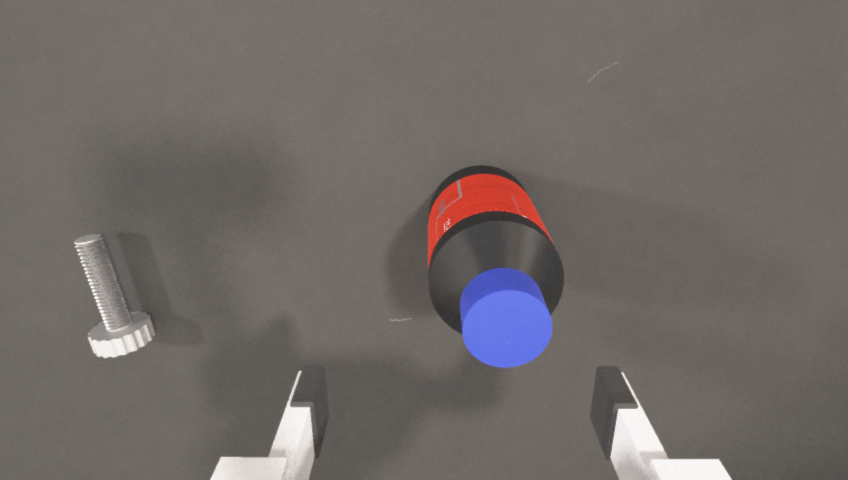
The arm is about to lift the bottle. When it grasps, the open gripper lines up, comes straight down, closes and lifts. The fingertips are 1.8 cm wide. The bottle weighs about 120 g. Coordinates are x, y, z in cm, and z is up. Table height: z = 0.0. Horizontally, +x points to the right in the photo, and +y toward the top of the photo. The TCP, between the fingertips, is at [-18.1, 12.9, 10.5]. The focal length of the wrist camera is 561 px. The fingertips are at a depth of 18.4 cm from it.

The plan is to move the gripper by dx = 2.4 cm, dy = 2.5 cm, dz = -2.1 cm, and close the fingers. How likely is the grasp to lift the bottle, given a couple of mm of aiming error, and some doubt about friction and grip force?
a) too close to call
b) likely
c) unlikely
b
